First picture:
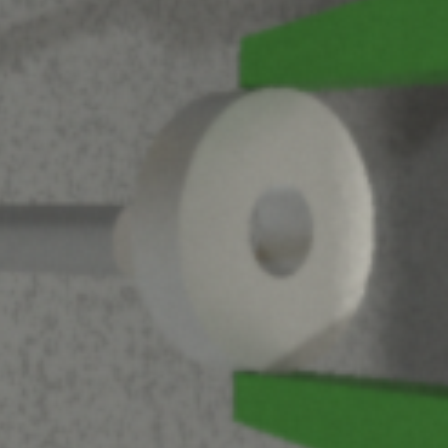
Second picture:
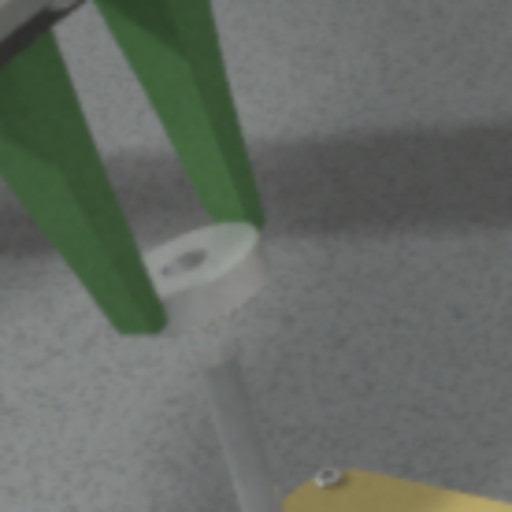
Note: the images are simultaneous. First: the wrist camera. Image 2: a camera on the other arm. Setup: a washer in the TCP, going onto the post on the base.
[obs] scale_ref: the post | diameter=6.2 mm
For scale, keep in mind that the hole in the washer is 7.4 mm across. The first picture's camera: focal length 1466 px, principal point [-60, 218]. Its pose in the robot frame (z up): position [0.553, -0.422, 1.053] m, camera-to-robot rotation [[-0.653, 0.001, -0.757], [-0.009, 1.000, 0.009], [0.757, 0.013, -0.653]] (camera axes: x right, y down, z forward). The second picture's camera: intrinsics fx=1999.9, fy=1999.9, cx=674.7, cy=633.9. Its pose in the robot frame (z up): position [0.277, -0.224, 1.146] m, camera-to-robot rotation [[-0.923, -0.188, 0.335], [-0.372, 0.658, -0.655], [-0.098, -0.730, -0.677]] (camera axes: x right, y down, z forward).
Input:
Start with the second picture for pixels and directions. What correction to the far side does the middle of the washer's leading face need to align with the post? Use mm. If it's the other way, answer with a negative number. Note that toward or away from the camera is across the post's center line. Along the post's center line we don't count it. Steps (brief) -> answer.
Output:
The second picture: leading end at [202, 296], post at [215, 354]
The first picture: leading end at [229, 229], post at [133, 241]
Let g be the gap along the axis, d the offset away from the second picture's camera, and s the offset to the right in the second picture
s ≈ 0.7 mm
In the second picture it looks 8.4 mm out along the axis: 0.85 g + 0.53 d = 8.4
In the first picture it looks 7.8 mm out along the axis: 0.84 g - 0.37 d + 0.41 s = 7.8
Solving: g = 9.3 mm, d = 0.9 mm
Answer: -0.9

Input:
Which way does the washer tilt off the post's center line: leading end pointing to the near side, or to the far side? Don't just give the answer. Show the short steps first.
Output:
If it were straight, the washer would be seen about 59° from end-on
It's seen about 69° from end-on
Its rear end leans 69 - 59 = 10° to the far side, so its leading end points to the near side
Answer: Near side

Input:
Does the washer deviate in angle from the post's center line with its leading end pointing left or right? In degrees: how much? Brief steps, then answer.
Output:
Leading end at [202, 296]
10 mm back along its center line: [170, 236]
If it were straight, that would be at [184, 236]
The difference has a component of 12.9 px left
At about 7.17 px/mm, that's 12.9 / 7.17 = 1.8 mm
Its rear end leans asin(1.8 / 10) = 10° that way, so its leading end points right
Answer: 10 degrees right

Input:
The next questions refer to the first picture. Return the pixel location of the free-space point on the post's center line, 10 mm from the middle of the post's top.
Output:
[236, 244]

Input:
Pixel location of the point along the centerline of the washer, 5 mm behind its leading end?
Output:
[275, 230]

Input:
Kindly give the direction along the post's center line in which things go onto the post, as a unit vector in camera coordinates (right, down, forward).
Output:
[-0.76, -0.01, 0.65]

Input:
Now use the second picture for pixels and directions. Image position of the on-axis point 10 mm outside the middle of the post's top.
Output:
[197, 297]

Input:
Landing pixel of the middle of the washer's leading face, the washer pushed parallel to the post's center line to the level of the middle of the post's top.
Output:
[219, 349]

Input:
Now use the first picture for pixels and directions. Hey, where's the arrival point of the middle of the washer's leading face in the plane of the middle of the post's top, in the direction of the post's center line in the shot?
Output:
[133, 227]

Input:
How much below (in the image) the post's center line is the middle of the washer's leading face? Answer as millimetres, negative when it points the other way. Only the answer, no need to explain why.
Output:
-1.2

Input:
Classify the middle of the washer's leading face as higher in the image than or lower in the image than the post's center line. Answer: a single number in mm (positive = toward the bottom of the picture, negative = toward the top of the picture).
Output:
-1.2
